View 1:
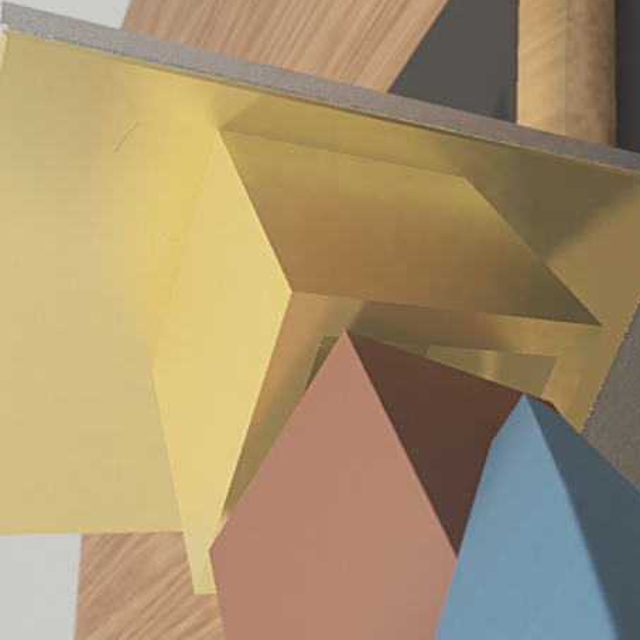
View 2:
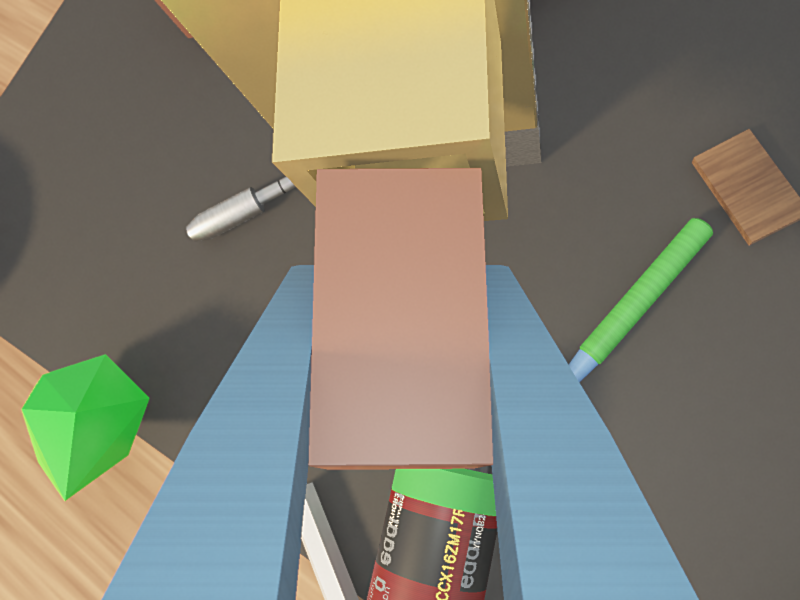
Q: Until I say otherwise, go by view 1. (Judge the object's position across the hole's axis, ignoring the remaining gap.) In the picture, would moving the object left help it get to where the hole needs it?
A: No

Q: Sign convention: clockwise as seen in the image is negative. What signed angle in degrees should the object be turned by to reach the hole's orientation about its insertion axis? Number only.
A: 14

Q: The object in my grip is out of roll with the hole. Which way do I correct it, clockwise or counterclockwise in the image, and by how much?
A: Counterclockwise, by 14°.

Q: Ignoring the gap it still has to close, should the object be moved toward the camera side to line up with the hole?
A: No

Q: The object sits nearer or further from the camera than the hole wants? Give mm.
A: Nearer, 2.8 mm.

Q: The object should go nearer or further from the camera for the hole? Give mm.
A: Further, 2.8 mm.
